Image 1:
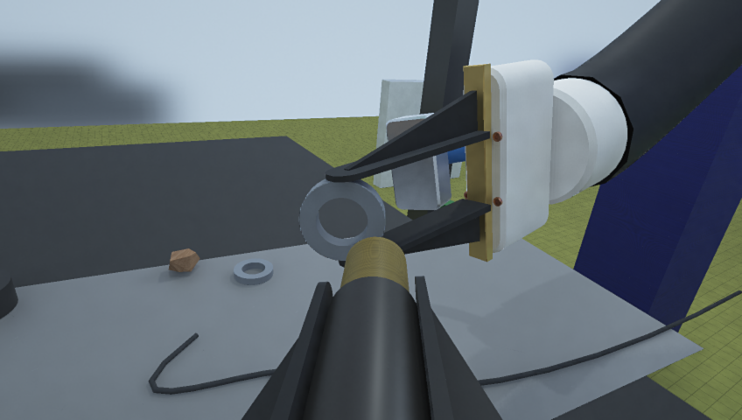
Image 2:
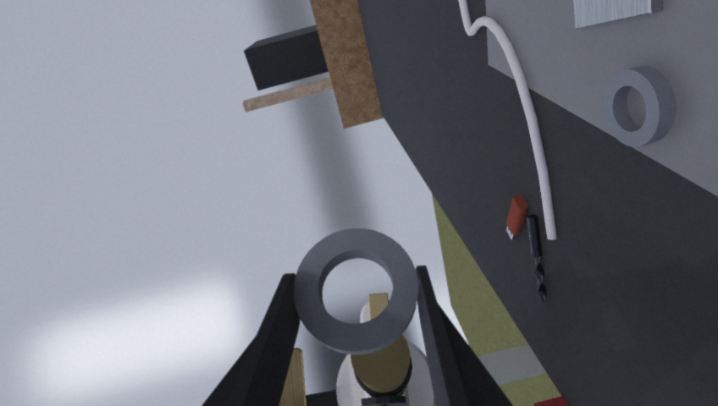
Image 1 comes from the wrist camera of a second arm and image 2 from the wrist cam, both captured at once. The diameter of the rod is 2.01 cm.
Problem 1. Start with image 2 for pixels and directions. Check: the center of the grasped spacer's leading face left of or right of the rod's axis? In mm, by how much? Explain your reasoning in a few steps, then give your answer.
Leading end at [357, 292], rod at [380, 355]
Gap along the axis ≈ 28.8 mm
Pushed straight on, it lands at [364, 314]
Its miss has a component of 15.3 px left
Scale that way ≈ 2.89 px/mm
Offset = 15.3 / 2.89 = 5.3 mm
So: left, 5.3 mm
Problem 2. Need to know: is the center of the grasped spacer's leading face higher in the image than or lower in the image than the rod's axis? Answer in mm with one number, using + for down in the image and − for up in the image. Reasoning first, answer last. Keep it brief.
Leading end at [357, 292], rod at [380, 355]
Gap along the axis ≈ 28.8 mm
Pushed straight on, it lands at [364, 314]
Its miss has a component of 40.5 px up in the image
Scale that way ≈ 3.0 px/mm
Offset = 40.5 / 3.0 = 13.5 mm
So: -13.5
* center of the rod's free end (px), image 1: [376, 264]
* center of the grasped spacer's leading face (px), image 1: [342, 222]
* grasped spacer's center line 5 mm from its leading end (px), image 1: [343, 217]
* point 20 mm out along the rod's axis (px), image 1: [377, 239]
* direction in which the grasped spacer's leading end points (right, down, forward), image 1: [-0.04, 0.35, -0.93]
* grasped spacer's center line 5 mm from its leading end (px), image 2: [355, 287]
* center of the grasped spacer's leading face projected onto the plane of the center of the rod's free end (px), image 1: [332, 254]
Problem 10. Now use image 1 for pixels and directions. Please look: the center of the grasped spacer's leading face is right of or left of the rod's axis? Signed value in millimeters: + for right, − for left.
-14.5
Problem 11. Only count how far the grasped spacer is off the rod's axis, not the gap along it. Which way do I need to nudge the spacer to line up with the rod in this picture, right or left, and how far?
Right, 14.5 mm
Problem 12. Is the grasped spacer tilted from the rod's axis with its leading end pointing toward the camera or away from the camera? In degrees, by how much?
away, 1°
